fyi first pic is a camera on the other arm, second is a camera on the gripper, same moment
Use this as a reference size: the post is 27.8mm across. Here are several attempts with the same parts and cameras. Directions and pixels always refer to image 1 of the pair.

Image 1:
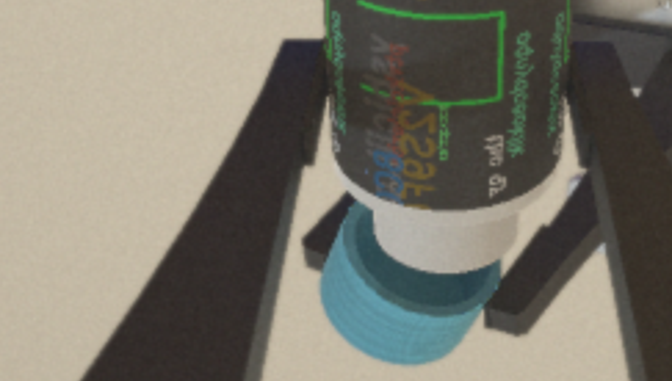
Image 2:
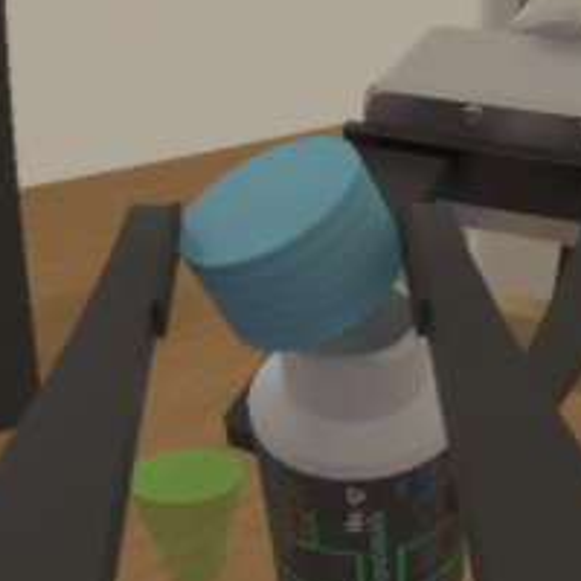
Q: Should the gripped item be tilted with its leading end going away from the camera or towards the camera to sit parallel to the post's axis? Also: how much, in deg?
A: away, 11°
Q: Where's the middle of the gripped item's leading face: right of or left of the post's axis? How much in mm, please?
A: left, 4.4 mm
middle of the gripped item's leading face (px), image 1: [424, 246]

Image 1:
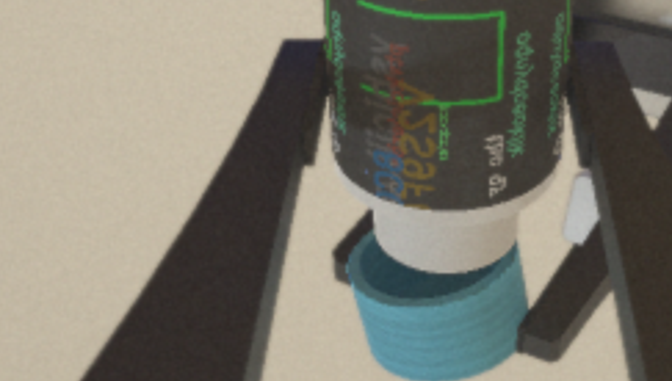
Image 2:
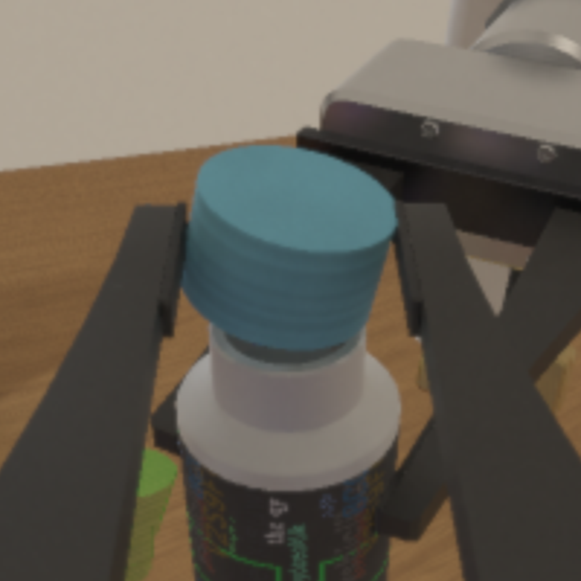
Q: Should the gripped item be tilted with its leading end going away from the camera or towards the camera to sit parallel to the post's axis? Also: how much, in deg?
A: towards, 6°
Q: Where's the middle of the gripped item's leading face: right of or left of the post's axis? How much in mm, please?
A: left, 2.8 mm
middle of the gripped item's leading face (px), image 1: [431, 252]

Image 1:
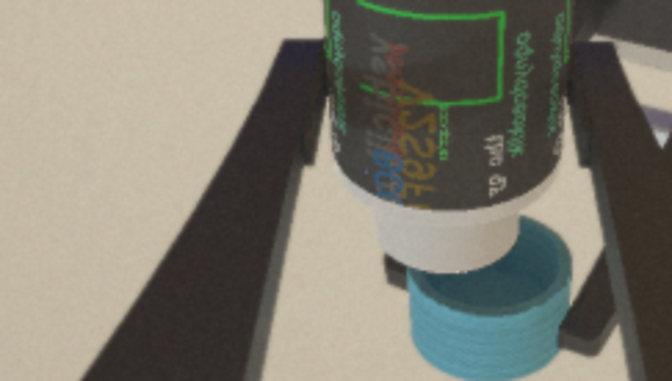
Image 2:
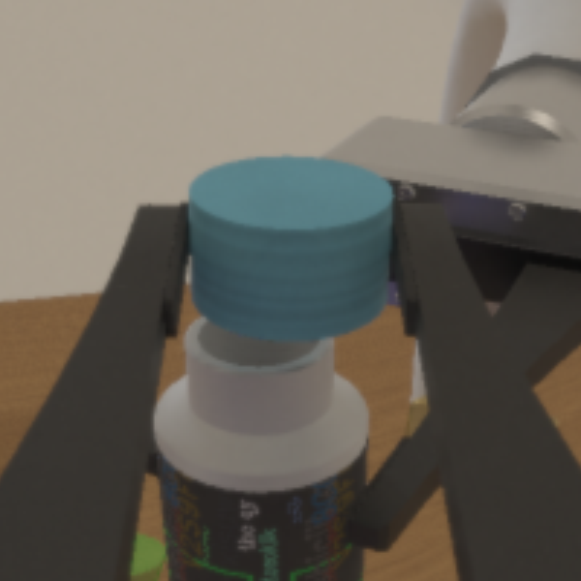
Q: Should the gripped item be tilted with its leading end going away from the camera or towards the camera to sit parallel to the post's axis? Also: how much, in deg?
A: towards, 1°
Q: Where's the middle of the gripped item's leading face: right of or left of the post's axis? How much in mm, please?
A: right, 8.8 mm
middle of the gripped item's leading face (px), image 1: [490, 259]

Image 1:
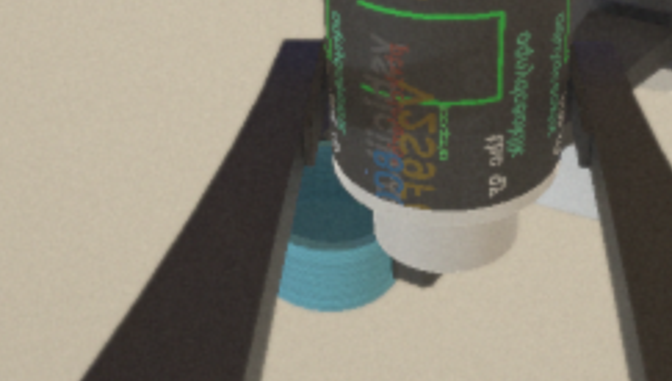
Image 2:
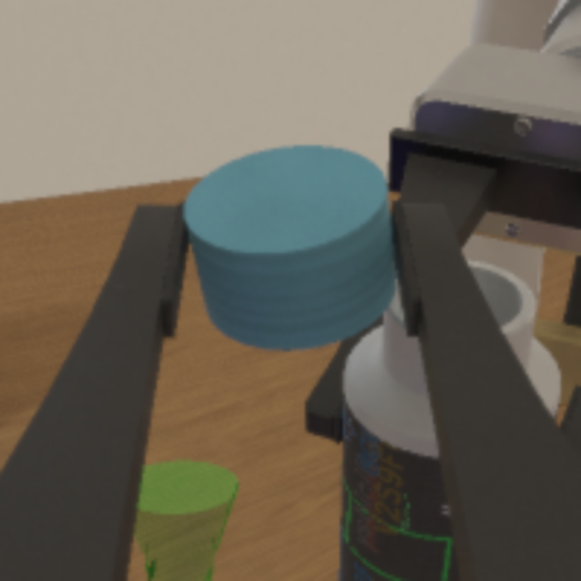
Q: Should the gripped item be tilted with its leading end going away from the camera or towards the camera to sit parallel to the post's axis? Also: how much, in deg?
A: away, 7°
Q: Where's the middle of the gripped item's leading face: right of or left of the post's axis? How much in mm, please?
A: left, 23.1 mm
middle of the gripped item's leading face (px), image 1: [329, 192]
